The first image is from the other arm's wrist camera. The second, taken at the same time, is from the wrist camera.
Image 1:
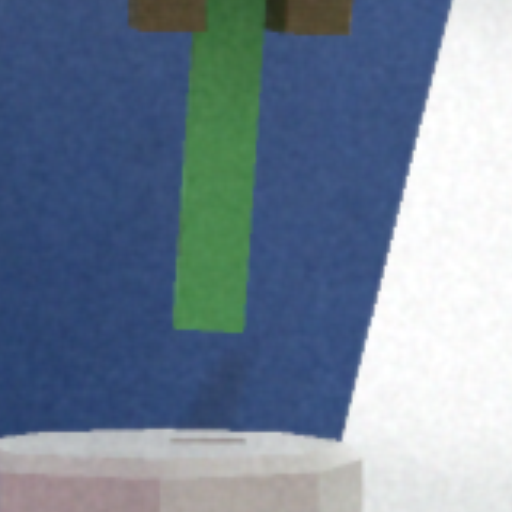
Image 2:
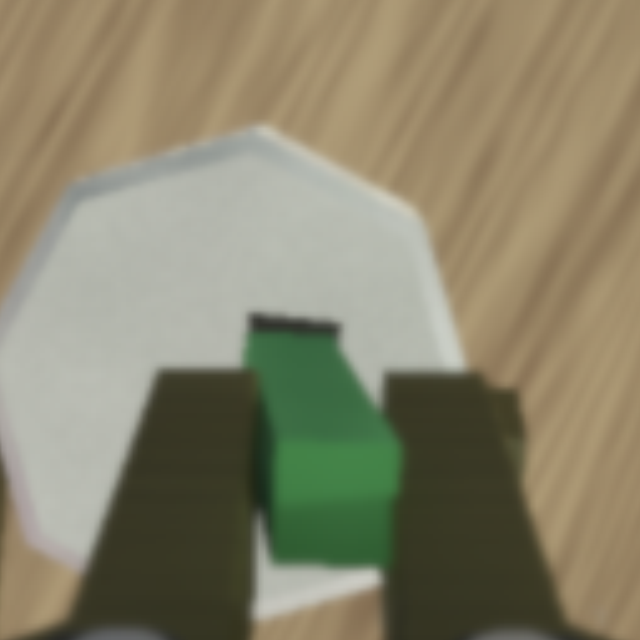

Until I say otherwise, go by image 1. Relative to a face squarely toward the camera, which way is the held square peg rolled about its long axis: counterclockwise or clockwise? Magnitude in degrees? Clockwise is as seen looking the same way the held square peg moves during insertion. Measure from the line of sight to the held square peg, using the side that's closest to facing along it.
5.2° counterclockwise
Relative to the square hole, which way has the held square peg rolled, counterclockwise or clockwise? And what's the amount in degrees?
3.4° counterclockwise
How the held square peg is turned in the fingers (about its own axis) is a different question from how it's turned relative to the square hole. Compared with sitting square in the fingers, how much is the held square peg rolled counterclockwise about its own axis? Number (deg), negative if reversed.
-2.4
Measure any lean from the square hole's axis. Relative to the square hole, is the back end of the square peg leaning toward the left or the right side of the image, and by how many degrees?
Toward the right side, 3.9 degrees
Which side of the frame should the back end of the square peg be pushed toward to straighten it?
Left
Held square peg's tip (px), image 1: [207, 330]
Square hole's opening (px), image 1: [208, 440]
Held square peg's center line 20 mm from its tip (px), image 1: [219, 144]
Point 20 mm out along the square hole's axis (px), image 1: [208, 253]
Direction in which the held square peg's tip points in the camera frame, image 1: [-0.07, 1.00, 0.00]
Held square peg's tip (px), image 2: [286, 378]
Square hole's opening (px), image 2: [289, 364]
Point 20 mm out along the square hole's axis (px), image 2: [285, 396]
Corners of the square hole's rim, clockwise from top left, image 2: [246, 311], [342, 322], [331, 418], [236, 407]
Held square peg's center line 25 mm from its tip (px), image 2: [305, 427]
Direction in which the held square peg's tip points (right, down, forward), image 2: [-0.08, 0.04, 1.00]
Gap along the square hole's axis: 11.7 mm
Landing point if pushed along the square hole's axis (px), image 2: [288, 361]
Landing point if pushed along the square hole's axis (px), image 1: [207, 440]
